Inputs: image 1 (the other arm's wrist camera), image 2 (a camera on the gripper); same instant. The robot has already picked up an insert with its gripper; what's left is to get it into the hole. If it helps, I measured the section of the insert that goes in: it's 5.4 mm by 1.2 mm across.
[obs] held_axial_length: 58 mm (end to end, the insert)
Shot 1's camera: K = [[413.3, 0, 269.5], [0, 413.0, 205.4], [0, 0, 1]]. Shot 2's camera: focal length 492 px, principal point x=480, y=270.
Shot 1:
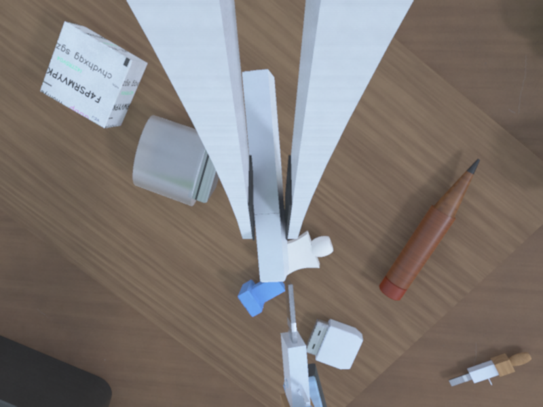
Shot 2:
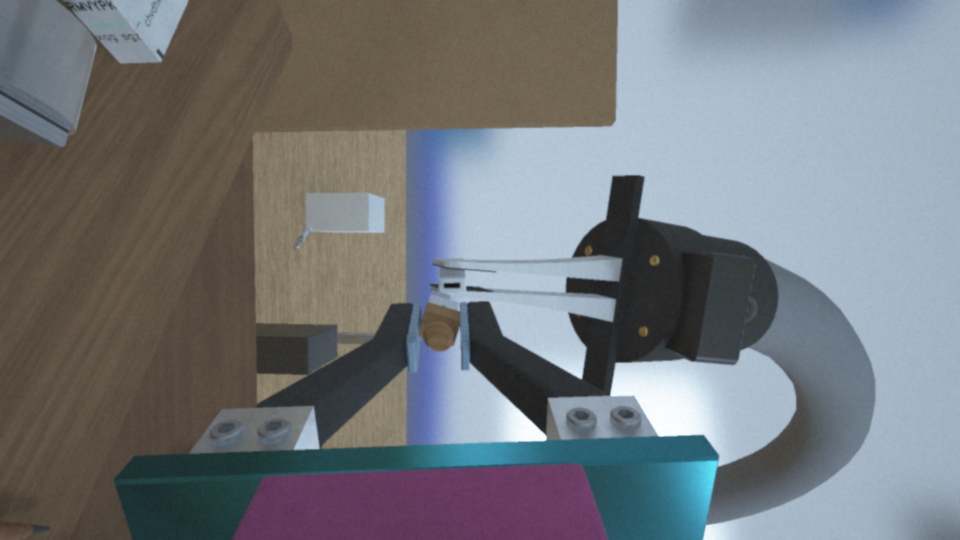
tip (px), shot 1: x=288, y=281
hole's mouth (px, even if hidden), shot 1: x=275, y=276
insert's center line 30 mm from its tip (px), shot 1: x=296, y=390
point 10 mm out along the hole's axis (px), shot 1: x=278, y=314
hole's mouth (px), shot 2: x=452, y=285
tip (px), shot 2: x=443, y=294
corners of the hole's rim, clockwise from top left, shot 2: x=443, y=283, x=460, y=282, x=460, y=287, x=444, y=288
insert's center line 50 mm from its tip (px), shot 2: x=438, y=334
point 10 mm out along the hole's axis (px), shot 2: x=451, y=291
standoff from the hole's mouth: 2.6 mm
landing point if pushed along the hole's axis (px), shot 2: x=443, y=292
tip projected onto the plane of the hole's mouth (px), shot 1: x=287, y=272
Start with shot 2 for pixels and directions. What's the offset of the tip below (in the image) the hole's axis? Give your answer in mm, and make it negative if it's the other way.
2.7
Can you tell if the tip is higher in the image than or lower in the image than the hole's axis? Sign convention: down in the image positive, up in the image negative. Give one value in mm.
2.7
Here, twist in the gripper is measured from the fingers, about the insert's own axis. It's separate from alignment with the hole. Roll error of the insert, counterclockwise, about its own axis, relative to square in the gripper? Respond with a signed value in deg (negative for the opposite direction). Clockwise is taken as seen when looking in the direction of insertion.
-18
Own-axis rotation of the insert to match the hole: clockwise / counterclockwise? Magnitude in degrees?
counterclockwise, 18 degrees
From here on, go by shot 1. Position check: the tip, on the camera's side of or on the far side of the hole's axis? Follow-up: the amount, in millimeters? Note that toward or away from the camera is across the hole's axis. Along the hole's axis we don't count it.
far side, 2.8 mm
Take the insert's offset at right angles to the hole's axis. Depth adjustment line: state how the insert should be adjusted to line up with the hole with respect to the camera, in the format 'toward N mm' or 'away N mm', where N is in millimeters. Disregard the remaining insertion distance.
toward 2.8 mm
